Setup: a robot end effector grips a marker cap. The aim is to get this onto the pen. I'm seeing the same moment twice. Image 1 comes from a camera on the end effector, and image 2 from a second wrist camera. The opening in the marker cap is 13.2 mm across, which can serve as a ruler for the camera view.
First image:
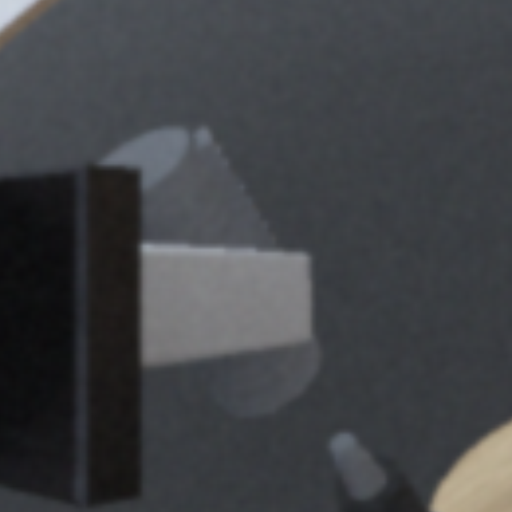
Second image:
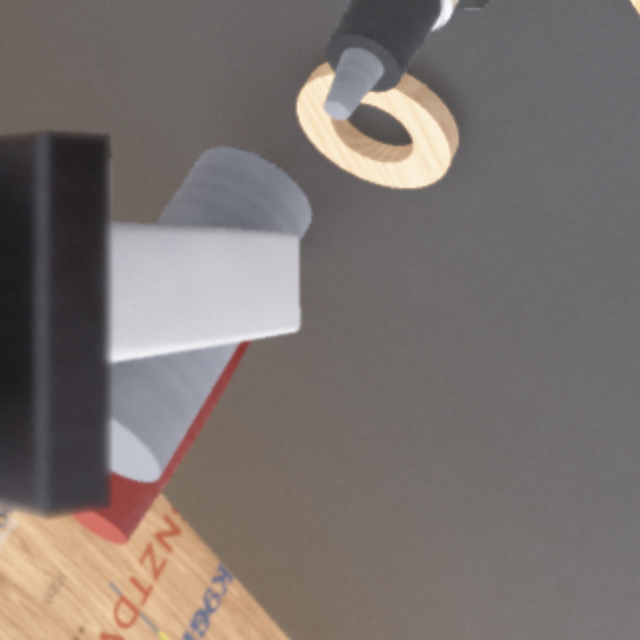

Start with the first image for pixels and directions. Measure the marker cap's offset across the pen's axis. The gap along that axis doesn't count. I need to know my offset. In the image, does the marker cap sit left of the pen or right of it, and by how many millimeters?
Left of it, 3.4 mm
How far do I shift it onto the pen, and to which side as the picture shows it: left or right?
3.4 mm to the right
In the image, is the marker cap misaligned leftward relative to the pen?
Yes
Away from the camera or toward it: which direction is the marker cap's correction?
Away from the camera.
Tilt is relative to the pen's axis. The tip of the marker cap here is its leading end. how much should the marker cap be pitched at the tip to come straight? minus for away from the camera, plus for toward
+1.5°
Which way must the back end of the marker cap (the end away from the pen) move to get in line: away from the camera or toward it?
Away from the camera
